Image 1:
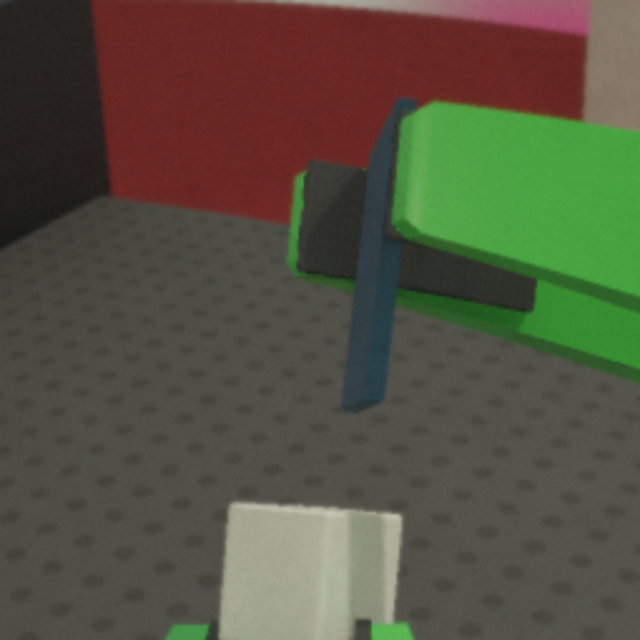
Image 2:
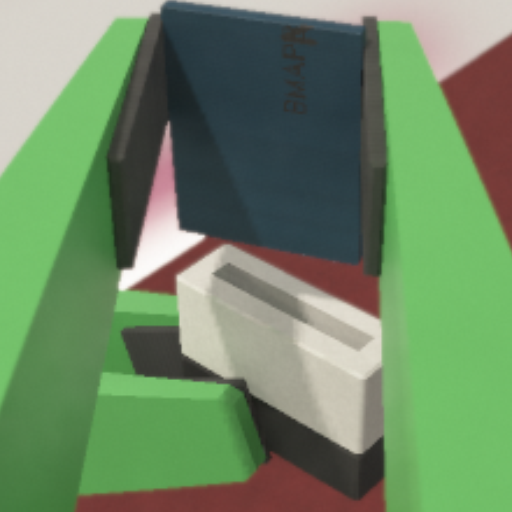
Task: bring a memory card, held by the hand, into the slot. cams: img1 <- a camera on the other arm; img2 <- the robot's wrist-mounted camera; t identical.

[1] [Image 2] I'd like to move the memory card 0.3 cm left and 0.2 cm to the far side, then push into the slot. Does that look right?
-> No. That move goes the wrong way. Roll the memory card 21° clockwise, as seen from its rear end. Move the memory card 0.3 cm right and 0.2 cm to the far side. Then push it straight in.
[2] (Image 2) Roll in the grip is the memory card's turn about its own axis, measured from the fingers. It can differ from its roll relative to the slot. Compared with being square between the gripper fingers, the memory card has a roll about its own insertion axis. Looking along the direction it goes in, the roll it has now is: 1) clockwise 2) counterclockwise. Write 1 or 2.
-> 1
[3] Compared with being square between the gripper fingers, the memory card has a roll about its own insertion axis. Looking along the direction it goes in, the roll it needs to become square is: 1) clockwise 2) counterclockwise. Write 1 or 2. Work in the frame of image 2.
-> 2
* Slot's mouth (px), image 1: [324, 509]
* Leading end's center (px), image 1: [360, 407]
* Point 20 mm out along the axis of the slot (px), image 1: [340, 330]
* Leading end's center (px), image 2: [269, 244]
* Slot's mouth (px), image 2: [290, 305]
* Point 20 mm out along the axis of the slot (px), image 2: [290, 178]
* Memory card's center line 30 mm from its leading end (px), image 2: [261, 31]
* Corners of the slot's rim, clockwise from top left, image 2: [211, 273], [228, 262], [375, 337], [358, 351]
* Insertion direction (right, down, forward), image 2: [0.02, 0.88, 0.48]
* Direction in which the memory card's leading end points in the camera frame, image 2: [0.03, 0.87, 0.50]
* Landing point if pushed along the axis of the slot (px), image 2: [270, 314]
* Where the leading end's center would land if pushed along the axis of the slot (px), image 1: [351, 511]
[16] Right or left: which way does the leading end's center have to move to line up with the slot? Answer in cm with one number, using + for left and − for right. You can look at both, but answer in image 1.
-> +0.3
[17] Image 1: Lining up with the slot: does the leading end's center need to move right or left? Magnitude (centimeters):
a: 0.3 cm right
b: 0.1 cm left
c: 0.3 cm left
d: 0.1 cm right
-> c
